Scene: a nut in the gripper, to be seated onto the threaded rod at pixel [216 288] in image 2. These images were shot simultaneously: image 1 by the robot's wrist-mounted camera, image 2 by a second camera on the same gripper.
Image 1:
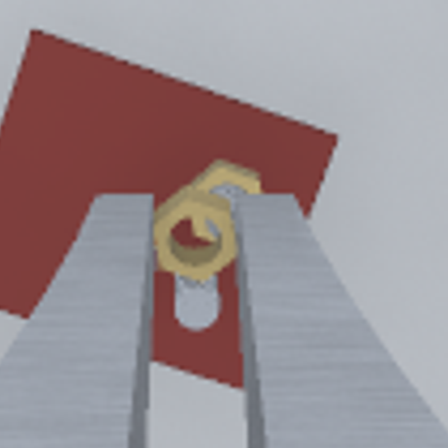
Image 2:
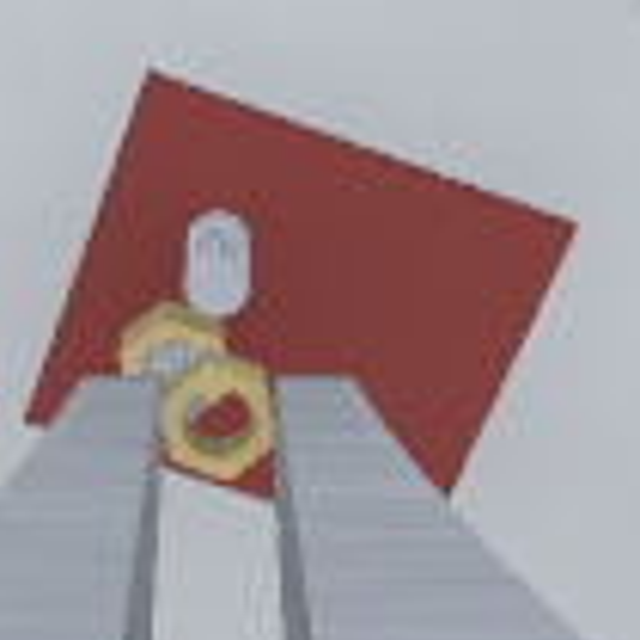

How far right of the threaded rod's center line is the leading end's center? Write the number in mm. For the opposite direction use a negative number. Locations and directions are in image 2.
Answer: 0.4
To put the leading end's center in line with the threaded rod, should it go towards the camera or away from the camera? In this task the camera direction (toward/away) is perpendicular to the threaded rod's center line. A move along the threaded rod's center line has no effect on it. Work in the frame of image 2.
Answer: Towards
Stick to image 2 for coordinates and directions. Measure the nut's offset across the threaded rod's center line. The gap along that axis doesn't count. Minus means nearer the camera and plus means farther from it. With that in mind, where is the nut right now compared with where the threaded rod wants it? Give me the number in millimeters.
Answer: +11.1 mm
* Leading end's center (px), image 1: (195, 224)
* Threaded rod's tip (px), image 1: (197, 308)
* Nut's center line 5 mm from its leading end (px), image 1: (195, 241)
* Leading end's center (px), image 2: (218, 405)
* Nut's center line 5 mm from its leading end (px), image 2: (218, 422)
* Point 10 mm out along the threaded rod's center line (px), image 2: (215, 335)
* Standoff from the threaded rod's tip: 0.8 mm
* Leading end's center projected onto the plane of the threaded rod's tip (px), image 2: (218, 400)
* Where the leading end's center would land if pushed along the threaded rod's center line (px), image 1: (195, 223)
